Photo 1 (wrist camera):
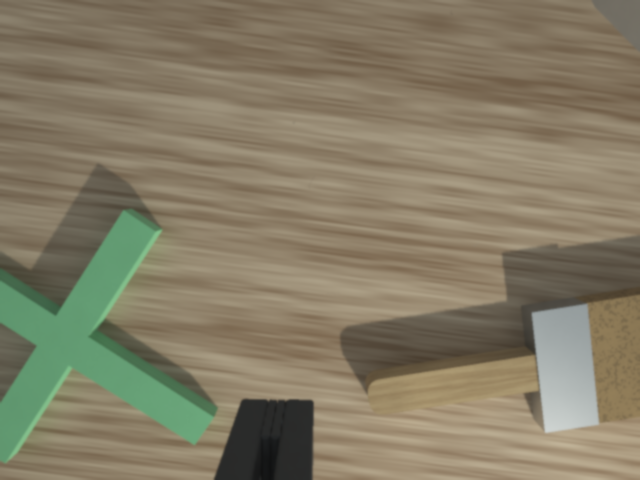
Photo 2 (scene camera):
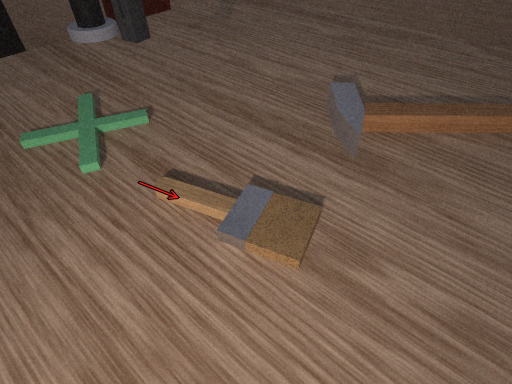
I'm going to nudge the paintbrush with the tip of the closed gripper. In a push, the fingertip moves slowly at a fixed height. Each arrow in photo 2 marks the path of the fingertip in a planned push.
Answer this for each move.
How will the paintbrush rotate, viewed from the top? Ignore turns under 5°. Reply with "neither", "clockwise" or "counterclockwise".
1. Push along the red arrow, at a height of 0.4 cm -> neither
